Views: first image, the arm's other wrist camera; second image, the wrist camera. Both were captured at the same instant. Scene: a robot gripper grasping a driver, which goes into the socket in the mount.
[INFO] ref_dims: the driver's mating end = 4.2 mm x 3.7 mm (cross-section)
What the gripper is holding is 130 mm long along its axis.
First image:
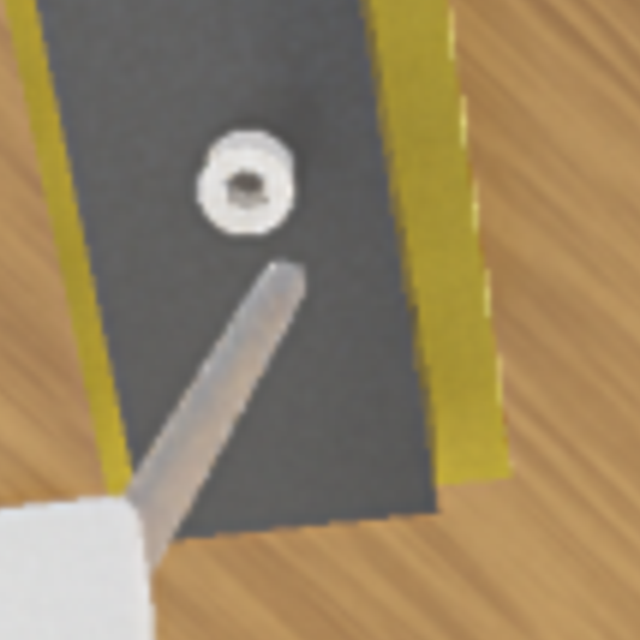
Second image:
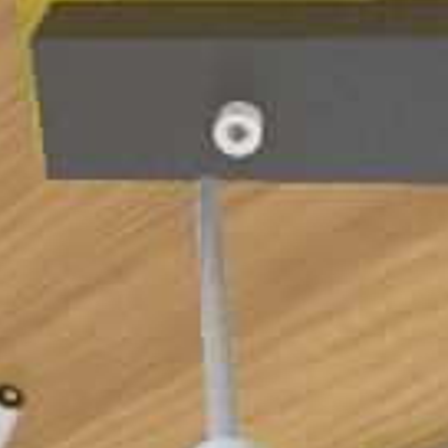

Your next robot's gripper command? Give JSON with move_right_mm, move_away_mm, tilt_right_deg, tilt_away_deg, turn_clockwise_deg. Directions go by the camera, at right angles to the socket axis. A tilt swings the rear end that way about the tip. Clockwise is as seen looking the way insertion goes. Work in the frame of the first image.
{"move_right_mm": -4.8, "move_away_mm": -3.3, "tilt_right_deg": 7, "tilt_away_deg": 6, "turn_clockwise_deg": 6}
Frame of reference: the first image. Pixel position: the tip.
(284, 281)
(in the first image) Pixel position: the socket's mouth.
(245, 191)
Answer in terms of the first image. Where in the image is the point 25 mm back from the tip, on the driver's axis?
(237, 361)
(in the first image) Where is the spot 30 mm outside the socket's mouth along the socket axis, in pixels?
(224, 311)
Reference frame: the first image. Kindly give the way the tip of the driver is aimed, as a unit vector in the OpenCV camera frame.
[0.28, -0.26, 0.92]
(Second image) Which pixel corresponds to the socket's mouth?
(237, 134)
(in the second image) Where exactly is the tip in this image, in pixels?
(207, 184)
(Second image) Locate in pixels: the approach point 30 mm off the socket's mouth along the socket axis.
(223, 215)
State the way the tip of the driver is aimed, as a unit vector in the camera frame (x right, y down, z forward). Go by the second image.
[-0.02, -0.44, 0.90]
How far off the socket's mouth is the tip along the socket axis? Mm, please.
13 mm
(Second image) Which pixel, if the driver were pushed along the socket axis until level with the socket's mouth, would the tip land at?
(214, 151)
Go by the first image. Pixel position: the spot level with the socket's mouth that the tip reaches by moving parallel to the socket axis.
(290, 230)
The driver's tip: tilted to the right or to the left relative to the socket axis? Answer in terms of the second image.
Left
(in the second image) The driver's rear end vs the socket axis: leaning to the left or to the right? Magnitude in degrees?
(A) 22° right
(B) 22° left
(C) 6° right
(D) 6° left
C
